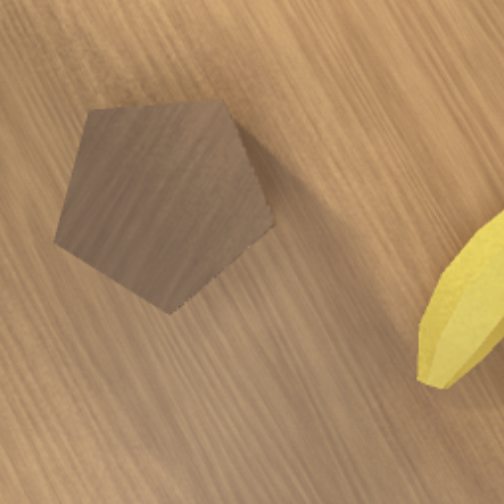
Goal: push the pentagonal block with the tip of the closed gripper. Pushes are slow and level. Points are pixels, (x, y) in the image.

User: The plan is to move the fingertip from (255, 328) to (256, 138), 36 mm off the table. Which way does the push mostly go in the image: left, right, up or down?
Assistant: up

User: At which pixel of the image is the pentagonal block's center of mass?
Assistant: (171, 199)

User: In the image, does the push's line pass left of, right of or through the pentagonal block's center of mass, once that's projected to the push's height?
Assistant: Right of it

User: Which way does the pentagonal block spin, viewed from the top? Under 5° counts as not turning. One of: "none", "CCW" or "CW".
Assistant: CCW
